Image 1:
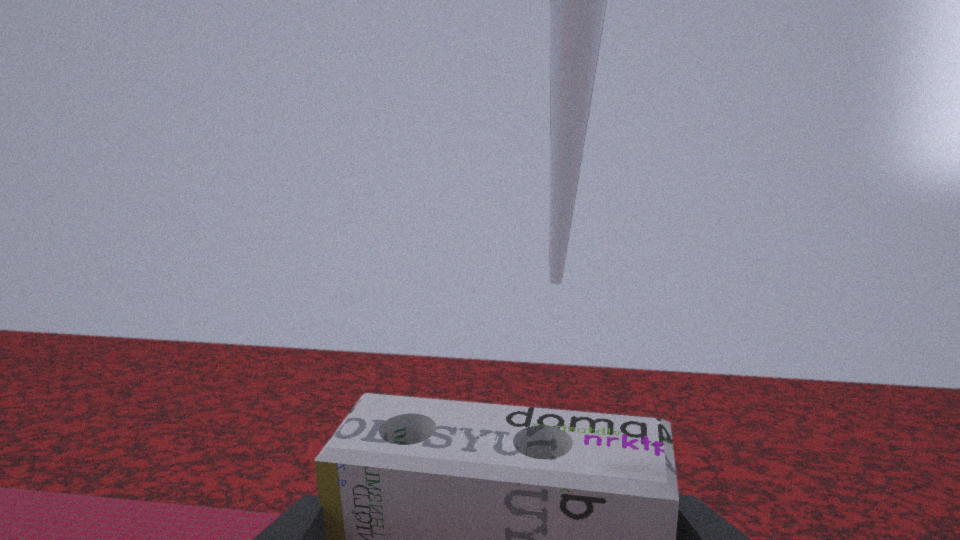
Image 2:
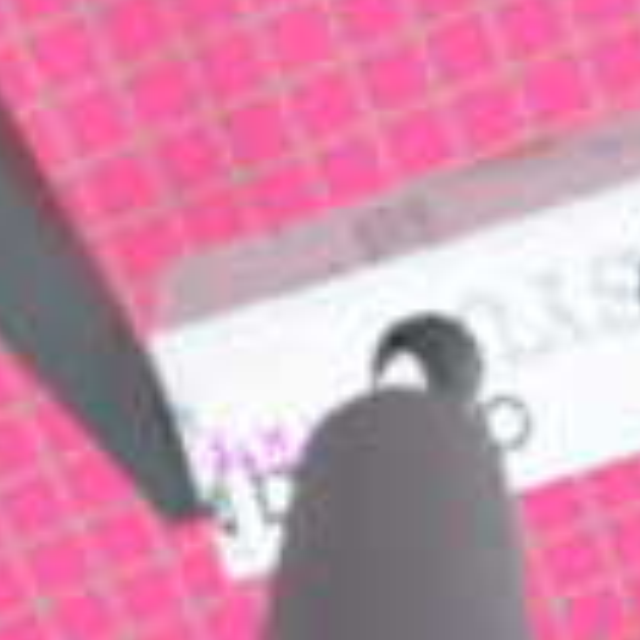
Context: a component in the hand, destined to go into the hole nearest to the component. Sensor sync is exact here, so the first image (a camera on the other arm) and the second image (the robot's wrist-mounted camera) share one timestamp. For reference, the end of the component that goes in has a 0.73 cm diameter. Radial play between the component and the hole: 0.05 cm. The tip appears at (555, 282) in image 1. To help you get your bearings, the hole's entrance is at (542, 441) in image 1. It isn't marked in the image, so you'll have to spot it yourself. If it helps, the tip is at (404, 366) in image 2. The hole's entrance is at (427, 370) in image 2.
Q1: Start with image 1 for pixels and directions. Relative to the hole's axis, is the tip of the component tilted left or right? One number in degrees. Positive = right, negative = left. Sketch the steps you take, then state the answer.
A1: Tip at (555, 282)
20 mm back along its center line: (569, 110)
If it were straight, that would be at (558, 110)
The difference has a component of 11.3 px right
At about 9.25 px/mm, that's 11.3 / 9.25 = 1.2 mm
Its tail end leans asin(1.2 / 20) = 3° that way, so its tip points left
Final answer: -3
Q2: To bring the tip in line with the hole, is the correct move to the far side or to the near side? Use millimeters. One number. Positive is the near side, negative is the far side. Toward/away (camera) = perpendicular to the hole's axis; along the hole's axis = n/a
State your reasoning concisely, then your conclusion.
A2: Tip at (555, 282), hole at (542, 441)
Gap along the axis ≈ 25.4 mm
Pushed straight in, it lands at (552, 463)
Its miss has a component of 21.4 px to the near side
Scale that way ≈ 4.31 px/mm
Offset = 21.4 / 4.31 = 5.0 mm
Final answer: -5.0
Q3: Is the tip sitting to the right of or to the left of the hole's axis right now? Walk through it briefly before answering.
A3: Tip at (555, 282), hole at (542, 441)
Gap along the axis ≈ 25.4 mm
Pushed straight in, it lands at (552, 463)
Its miss has a component of 10.3 px right
Scale that way ≈ 7.45 px/mm
Offset = 10.3 / 7.45 = 1.4 mm
Final answer: right
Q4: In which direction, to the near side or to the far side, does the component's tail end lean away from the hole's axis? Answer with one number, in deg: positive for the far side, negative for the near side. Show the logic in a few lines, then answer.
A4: If it were straight, the component would be seen about 70° from end-on
It's seen about 69° from end-on
Its tail end leans 70 - 69 = 1° to the near side, so its tip points to the far side
Final answer: -1
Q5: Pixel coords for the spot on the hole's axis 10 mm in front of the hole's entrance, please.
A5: (543, 377)
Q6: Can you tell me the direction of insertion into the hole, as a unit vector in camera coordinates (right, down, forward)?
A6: [0.02, 0.95, 0.32]
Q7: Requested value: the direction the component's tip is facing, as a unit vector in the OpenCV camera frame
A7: [-0.04, 0.93, 0.35]
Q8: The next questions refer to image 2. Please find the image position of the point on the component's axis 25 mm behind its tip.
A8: (401, 435)
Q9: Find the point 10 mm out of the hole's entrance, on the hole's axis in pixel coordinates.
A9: (437, 392)
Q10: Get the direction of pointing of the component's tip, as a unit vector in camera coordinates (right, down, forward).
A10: [0.06, -0.24, 0.97]
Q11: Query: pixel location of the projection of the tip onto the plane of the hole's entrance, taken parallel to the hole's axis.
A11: (381, 312)
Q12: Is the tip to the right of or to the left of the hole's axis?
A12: left
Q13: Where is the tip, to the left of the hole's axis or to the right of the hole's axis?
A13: left
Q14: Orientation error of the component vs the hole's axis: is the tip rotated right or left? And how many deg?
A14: 4 degrees right
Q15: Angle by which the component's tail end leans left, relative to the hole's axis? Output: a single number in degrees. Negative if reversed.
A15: 4
